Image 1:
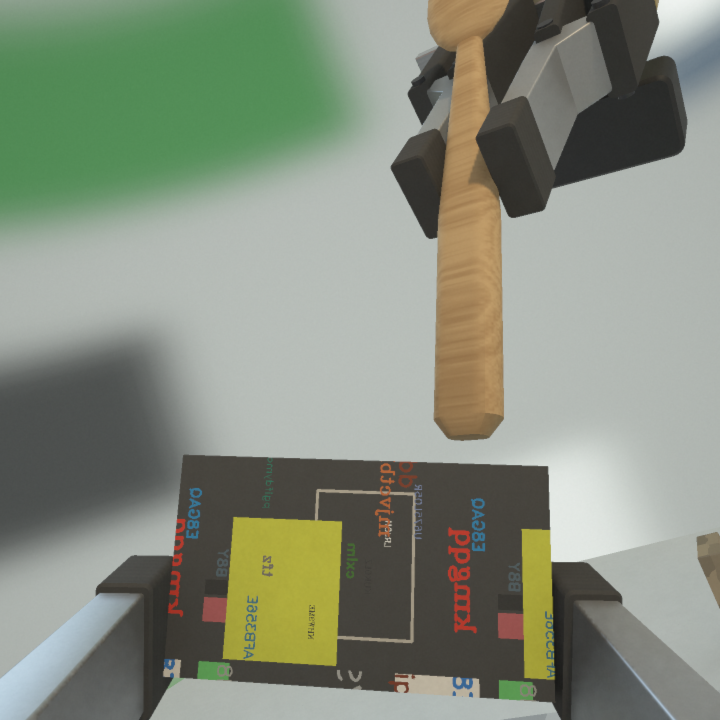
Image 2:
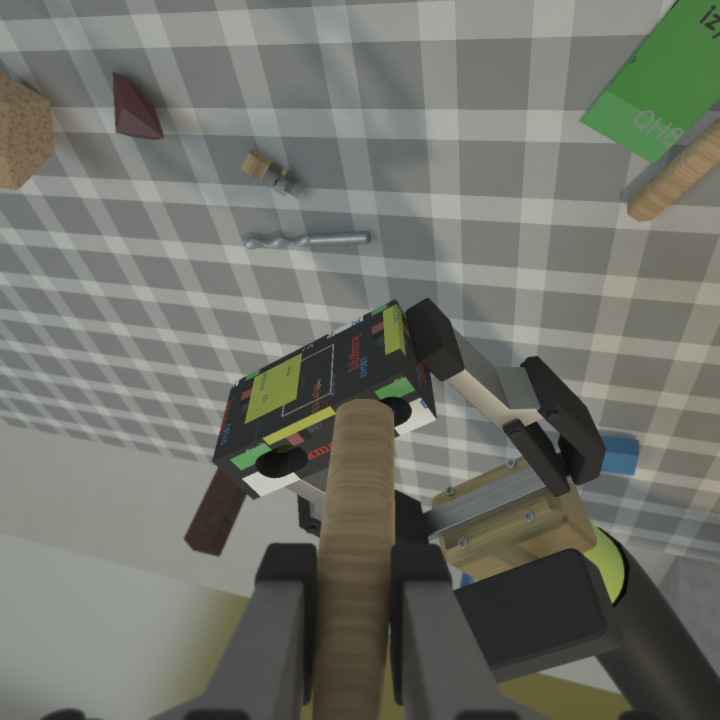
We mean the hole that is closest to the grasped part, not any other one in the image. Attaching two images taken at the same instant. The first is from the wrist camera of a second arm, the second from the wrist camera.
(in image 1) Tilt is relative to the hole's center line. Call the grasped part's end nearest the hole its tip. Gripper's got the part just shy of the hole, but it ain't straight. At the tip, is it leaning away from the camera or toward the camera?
Toward
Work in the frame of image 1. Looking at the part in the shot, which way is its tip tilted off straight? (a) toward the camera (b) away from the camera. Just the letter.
a
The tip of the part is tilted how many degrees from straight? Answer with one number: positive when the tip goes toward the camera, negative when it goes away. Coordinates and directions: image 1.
+6°
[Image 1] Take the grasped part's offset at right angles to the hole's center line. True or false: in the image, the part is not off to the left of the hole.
False
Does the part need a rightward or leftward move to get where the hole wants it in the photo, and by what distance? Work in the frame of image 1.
Rightward, 0.6 mm
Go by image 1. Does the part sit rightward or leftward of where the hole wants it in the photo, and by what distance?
Leftward, 0.6 mm
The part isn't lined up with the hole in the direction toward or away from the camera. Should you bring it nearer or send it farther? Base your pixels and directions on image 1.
Nearer
